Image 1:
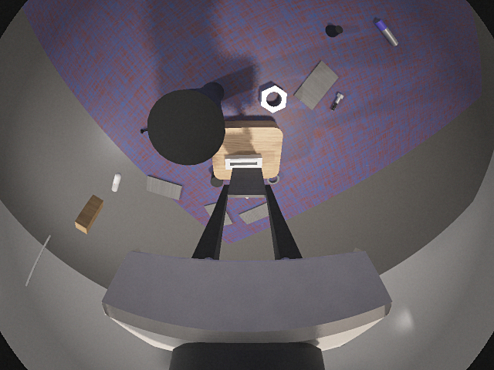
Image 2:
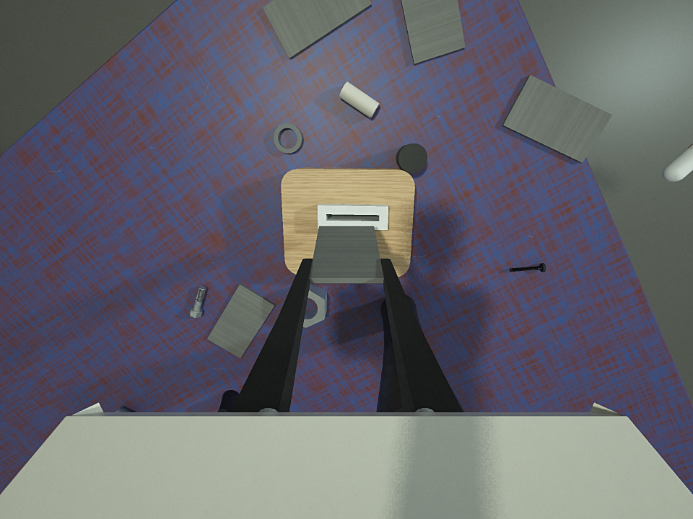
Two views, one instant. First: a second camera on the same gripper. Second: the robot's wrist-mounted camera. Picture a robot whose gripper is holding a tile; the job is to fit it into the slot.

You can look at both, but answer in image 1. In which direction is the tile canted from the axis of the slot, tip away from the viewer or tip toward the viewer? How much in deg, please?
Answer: away, 11 deg
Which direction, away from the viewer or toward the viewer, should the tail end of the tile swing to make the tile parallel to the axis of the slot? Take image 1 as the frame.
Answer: away
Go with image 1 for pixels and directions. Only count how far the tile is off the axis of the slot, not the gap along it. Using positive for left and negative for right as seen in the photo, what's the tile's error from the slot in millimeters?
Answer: -3.5 mm
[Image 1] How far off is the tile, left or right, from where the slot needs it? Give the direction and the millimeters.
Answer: 3.5 mm right
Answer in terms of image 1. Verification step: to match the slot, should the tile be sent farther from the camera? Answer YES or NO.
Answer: YES
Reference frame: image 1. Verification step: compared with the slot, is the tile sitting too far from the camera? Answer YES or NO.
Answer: NO
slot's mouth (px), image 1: (243, 163)
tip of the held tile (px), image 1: (246, 168)
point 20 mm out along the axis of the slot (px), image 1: (244, 172)
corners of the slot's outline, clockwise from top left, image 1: (229, 162), (257, 162), (257, 164), (229, 165)
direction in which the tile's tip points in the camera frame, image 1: [0.00, -0.46, 0.89]
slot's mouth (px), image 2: (352, 217)
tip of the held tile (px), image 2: (346, 228)
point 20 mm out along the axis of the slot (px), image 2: (351, 223)
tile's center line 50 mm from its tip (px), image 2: (346, 264)
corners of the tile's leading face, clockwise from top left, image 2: (319, 226), (373, 226), (373, 230), (319, 230)
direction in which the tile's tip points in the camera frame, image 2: [0.00, -0.46, 0.89]
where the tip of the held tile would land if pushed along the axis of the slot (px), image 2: (348, 222)
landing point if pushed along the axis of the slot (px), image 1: (246, 161)
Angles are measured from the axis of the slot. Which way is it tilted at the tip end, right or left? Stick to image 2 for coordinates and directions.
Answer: left
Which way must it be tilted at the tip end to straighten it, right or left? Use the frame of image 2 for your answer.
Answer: right
